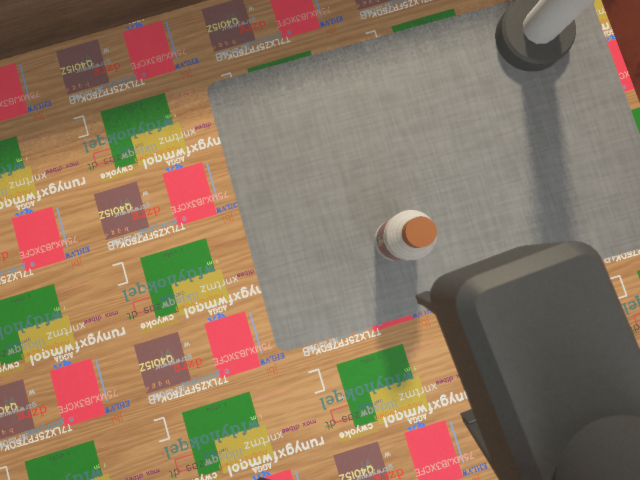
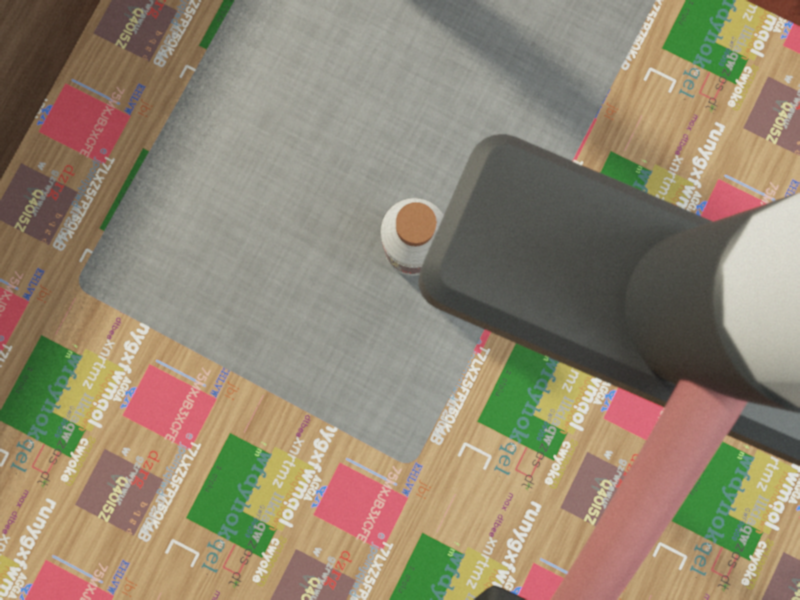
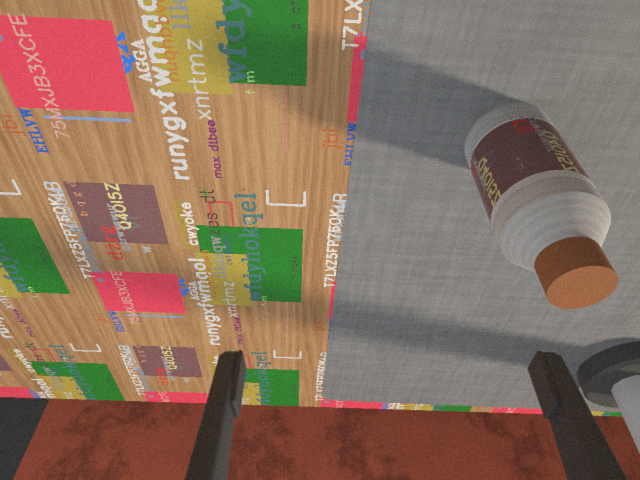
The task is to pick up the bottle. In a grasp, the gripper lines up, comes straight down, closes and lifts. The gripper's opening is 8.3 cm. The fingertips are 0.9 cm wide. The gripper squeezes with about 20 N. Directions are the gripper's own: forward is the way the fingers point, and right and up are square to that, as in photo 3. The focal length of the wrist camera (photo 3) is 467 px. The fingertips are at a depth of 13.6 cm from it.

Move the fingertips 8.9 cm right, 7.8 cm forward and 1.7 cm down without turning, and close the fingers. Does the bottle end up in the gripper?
No

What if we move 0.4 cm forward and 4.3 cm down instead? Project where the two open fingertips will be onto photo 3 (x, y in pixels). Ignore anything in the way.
(261, 413) and (492, 414)

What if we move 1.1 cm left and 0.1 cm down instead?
(207, 359) and (492, 360)
